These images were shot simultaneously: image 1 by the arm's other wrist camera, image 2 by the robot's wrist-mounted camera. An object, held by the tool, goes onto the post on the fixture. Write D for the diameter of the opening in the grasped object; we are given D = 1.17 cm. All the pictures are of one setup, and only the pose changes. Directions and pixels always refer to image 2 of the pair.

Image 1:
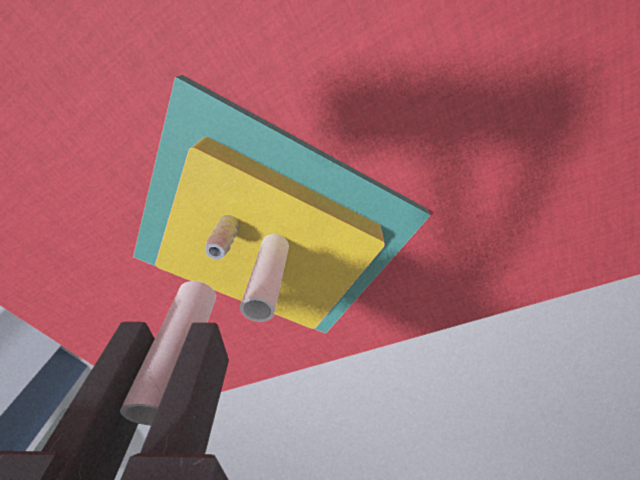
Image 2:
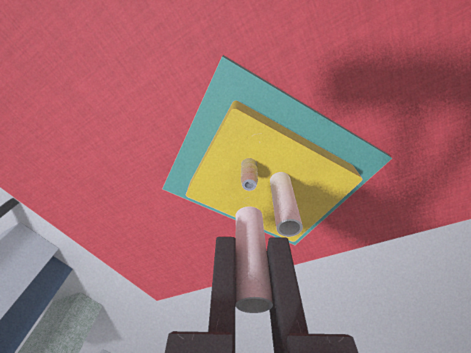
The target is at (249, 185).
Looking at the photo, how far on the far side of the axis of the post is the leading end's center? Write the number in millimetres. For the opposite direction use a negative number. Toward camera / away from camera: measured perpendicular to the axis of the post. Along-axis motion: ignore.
3.9
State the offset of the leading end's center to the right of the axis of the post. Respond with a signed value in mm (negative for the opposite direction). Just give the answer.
-0.3
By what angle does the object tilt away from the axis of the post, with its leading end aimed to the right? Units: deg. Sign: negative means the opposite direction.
-2
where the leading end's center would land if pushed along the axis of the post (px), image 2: (248, 190)

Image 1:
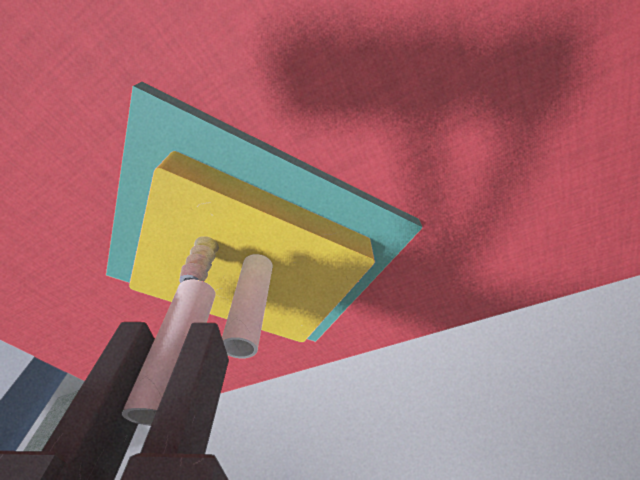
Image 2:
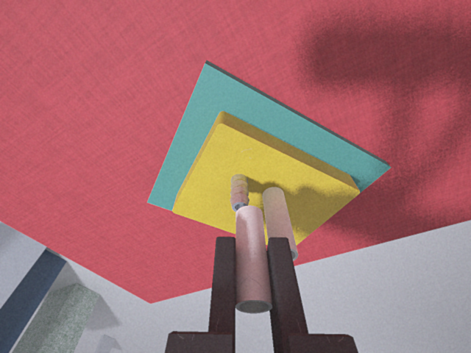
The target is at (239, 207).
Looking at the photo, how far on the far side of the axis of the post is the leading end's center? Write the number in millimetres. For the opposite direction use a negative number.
-0.6
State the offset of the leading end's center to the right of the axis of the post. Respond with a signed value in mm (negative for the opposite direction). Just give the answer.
5.0
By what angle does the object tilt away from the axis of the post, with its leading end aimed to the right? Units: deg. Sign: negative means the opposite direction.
0
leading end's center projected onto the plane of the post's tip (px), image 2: (248, 206)

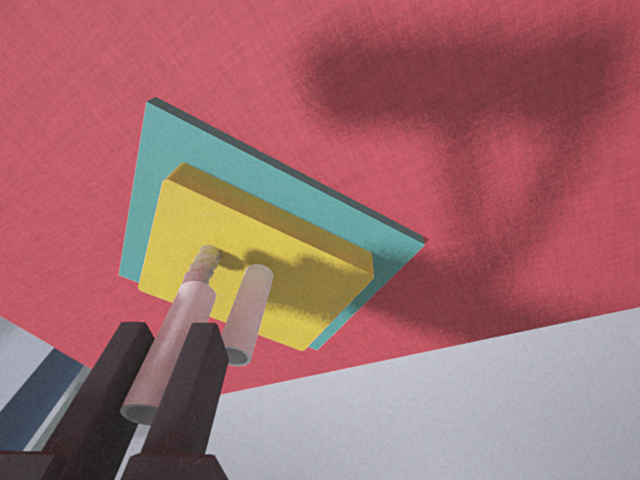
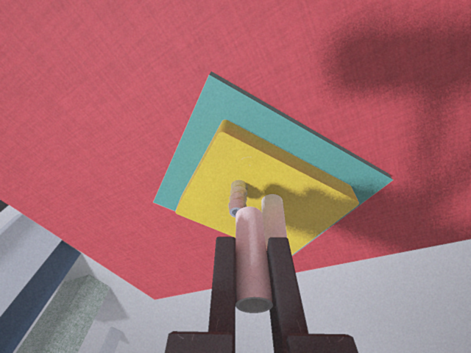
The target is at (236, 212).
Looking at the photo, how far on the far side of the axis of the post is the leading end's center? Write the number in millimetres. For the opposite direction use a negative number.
-5.9
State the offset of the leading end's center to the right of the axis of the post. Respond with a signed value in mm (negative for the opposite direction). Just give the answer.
6.9
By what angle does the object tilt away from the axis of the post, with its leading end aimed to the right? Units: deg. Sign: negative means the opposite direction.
-4
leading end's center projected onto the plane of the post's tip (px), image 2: (249, 206)
